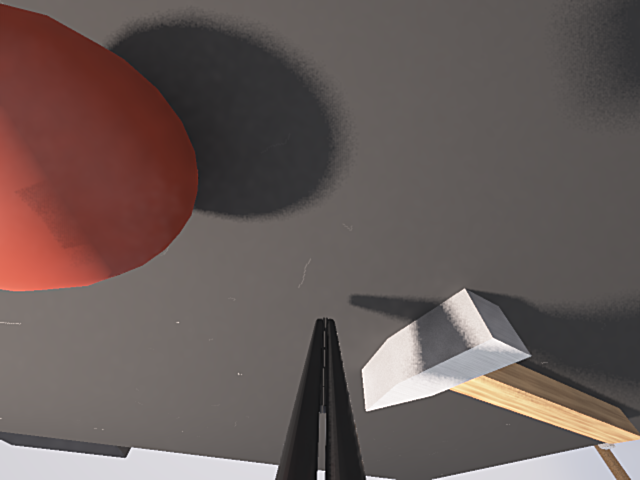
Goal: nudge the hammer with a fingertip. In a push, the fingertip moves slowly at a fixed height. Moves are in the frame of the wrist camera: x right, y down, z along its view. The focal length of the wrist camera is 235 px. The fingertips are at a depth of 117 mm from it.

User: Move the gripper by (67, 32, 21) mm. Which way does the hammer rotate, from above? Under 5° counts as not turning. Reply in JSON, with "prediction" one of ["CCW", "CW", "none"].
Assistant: {"prediction": "none"}

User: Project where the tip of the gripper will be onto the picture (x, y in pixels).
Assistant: (438, 363)
